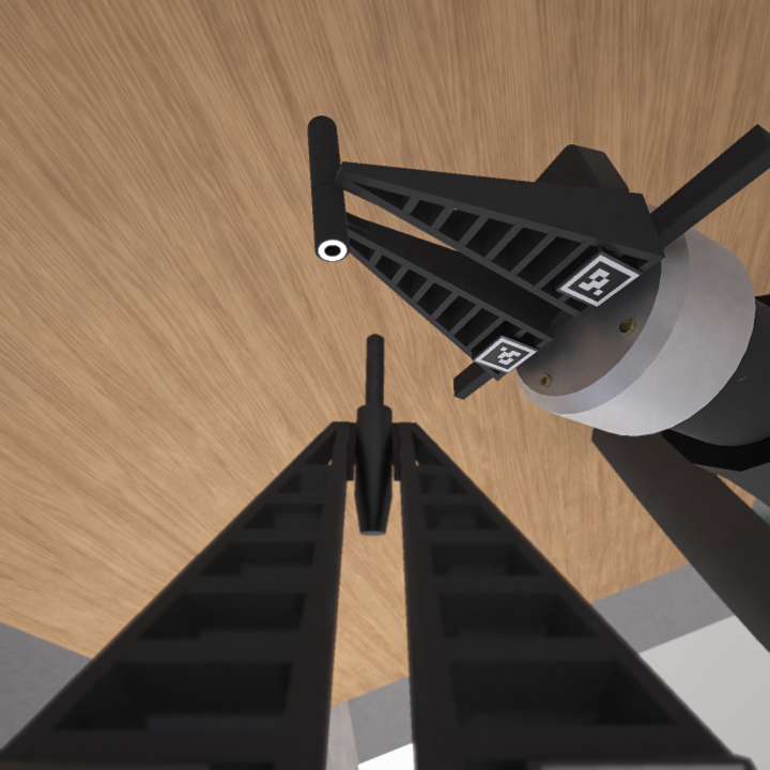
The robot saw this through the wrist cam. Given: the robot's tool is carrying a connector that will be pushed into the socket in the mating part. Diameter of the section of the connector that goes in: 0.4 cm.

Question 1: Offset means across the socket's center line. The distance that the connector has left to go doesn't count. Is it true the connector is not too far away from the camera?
Yes
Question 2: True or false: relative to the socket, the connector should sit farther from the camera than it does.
True
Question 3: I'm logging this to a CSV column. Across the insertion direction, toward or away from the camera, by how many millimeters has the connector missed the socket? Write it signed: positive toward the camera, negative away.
1.9
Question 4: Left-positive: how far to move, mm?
8.0 mm
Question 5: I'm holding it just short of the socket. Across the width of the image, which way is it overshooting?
To the right.
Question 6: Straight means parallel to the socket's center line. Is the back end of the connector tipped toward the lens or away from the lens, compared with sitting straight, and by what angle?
Away from the lens, 2°
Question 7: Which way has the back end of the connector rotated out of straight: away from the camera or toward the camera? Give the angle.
Away from the camera, 2°
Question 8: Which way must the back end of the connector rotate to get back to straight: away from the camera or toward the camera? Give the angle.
Toward the camera, 2°
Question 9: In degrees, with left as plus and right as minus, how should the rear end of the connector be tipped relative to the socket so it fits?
-7°
